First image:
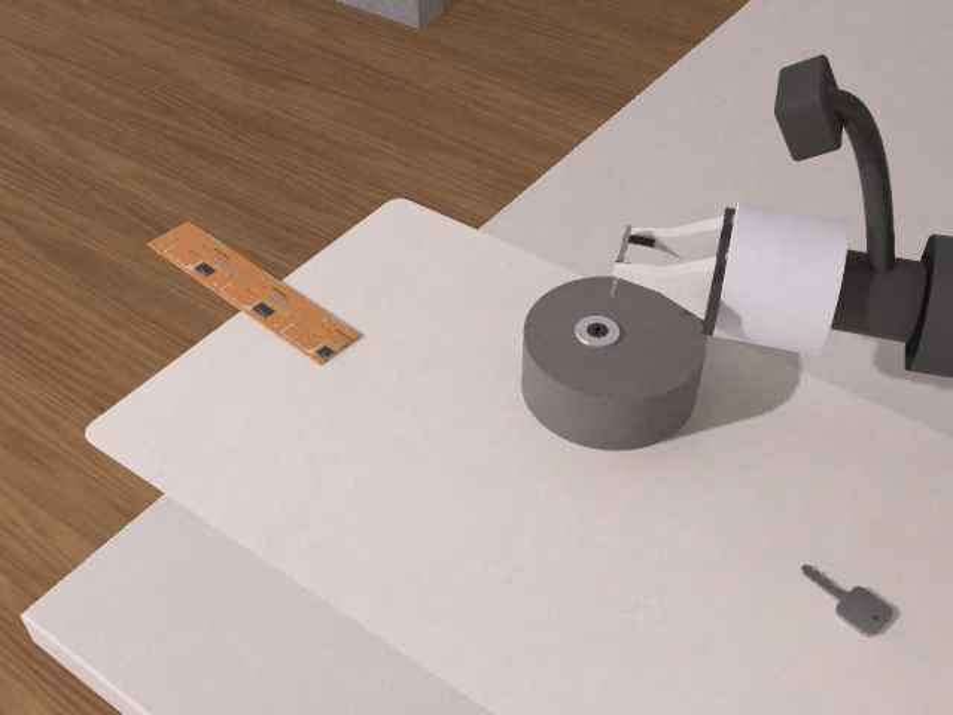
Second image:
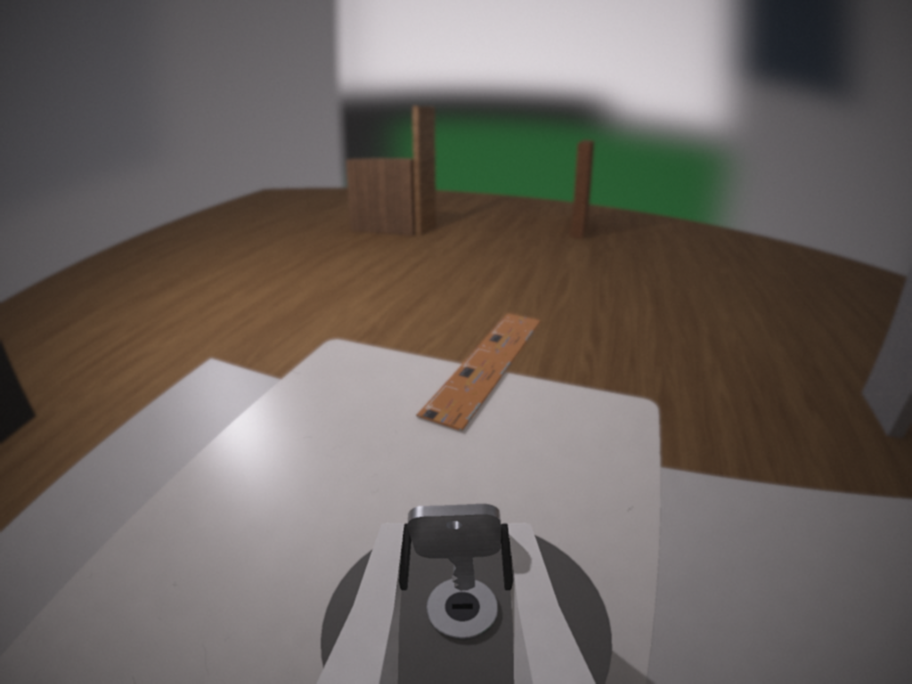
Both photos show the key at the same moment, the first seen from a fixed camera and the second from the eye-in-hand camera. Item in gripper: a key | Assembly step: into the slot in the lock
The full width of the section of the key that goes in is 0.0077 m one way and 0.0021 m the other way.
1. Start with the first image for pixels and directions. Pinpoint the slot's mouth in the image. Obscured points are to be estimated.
(597, 330)
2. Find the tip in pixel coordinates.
(611, 297)
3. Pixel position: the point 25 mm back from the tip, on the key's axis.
(618, 267)
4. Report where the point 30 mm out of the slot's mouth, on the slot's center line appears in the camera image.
(601, 293)
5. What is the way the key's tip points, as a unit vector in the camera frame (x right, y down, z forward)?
[-0.07, 0.66, 0.75]
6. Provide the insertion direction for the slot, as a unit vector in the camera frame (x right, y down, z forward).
[0.00, 0.73, 0.69]
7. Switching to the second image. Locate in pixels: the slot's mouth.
(462, 606)
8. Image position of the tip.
(463, 587)
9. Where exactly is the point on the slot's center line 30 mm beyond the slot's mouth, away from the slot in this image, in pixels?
(463, 569)
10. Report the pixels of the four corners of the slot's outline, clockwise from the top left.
(451, 603), (472, 603), (472, 609), (451, 609)
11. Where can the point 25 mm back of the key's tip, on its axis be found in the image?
(459, 555)
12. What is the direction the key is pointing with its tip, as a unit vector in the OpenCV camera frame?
[0.07, 0.81, 0.58]
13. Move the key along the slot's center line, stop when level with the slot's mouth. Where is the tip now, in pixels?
(462, 619)
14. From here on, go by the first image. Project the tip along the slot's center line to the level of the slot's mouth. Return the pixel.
(607, 331)
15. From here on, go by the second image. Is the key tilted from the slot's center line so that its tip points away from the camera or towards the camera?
away
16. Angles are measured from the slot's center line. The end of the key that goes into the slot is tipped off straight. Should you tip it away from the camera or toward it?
toward
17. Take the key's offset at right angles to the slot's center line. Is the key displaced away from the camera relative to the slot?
No
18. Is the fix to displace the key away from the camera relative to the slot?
Yes
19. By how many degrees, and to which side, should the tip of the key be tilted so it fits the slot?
3.8° to the left
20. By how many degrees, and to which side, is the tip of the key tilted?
3.8° to the right
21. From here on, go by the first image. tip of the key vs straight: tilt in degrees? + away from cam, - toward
+4.6°
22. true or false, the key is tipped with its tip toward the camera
false
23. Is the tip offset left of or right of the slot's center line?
right
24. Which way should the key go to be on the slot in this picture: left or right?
left
